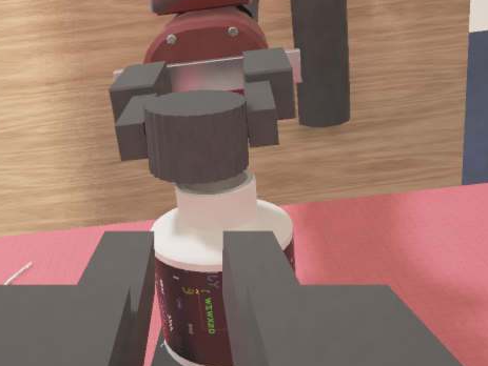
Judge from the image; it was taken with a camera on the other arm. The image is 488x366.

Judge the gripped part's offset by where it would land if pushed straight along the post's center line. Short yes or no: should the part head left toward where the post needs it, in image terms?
No
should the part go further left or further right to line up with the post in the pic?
further right
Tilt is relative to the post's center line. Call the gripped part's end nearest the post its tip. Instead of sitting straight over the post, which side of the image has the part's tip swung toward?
Left
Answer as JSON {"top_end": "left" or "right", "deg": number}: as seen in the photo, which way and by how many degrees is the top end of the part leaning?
{"top_end": "right", "deg": 3}
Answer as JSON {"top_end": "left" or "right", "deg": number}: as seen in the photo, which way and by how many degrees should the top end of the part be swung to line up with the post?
{"top_end": "left", "deg": 3}
